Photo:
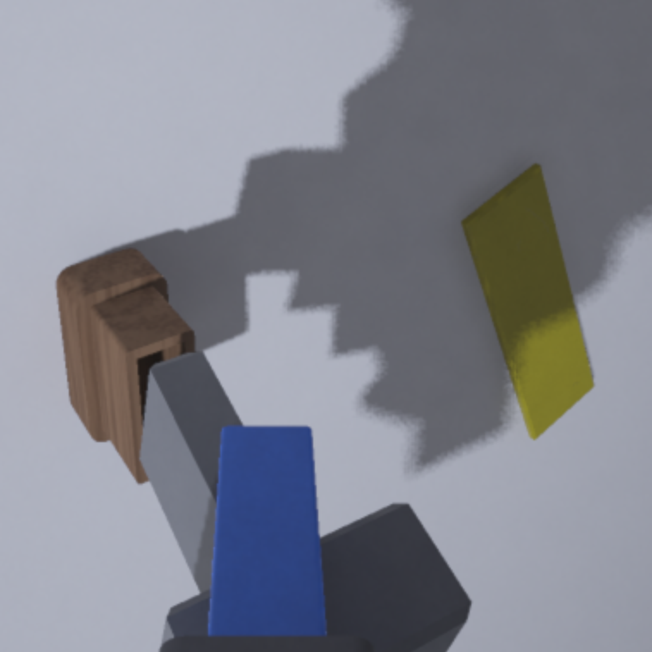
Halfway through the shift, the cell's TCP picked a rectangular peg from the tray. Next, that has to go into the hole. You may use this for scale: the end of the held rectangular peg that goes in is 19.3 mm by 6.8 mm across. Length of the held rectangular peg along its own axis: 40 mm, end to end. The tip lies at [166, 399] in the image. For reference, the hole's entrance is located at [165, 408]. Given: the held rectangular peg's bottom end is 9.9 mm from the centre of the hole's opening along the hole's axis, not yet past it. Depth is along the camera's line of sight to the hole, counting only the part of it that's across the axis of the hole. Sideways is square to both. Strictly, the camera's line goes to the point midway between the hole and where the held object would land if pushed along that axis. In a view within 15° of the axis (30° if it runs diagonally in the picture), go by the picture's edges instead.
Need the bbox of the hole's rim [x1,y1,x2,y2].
[136, 341, 191, 473]
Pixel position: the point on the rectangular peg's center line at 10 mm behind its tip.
[199, 467]
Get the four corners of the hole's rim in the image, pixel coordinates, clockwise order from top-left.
[136, 358], [185, 341], [191, 454], [146, 473]
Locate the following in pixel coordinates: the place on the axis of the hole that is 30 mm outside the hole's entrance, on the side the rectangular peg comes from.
[278, 558]
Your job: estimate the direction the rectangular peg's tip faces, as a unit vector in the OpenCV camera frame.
[-0.47, -0.62, 0.63]
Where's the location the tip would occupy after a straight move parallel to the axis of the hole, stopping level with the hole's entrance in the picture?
[134, 357]
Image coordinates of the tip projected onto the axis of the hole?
[197, 451]
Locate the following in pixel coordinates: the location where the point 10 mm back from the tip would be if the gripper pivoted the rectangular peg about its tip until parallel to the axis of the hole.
[203, 447]
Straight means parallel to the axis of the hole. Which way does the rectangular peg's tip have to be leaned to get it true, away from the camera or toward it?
Away
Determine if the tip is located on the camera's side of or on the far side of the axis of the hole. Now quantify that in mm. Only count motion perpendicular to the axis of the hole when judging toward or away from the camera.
10.9 mm to the camera's side
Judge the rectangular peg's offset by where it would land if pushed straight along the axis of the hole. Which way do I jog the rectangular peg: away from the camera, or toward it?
away
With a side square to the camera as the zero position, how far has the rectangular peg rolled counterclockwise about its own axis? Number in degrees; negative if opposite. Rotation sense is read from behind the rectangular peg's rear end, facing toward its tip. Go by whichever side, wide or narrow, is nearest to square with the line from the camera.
-19
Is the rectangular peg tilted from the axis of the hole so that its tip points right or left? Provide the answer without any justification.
Right
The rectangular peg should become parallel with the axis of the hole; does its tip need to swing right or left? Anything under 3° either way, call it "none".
Left
